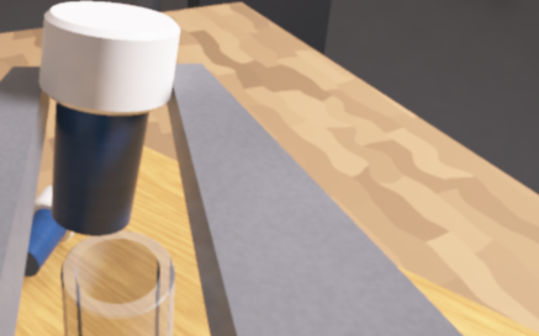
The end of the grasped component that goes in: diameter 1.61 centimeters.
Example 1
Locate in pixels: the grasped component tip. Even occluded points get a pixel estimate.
(91, 212)
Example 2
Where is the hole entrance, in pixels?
(117, 269)
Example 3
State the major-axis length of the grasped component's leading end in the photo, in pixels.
80
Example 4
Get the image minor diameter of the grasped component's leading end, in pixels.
44
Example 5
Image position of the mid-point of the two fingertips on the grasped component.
(107, 81)
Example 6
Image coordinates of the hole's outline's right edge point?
(160, 267)
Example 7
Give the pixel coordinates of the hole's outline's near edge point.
(119, 303)
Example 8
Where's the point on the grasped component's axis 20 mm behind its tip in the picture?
(102, 109)
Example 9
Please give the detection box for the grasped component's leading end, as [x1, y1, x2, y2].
[51, 191, 130, 236]
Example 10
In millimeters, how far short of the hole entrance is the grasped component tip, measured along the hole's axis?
14.3 mm
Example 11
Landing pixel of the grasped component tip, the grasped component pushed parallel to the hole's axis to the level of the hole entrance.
(93, 273)
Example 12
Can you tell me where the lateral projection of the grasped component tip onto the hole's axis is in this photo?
(117, 208)
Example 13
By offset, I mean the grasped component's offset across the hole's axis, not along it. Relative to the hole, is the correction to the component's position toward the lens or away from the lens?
Away from the lens
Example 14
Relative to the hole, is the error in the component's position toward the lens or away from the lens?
Toward the lens
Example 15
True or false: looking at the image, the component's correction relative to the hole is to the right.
True
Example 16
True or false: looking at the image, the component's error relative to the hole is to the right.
False
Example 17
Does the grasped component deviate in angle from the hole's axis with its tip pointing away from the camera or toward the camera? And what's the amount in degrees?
9 degrees toward
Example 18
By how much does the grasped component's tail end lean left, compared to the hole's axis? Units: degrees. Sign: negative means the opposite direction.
-7
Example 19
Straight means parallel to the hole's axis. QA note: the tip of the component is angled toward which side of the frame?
Left
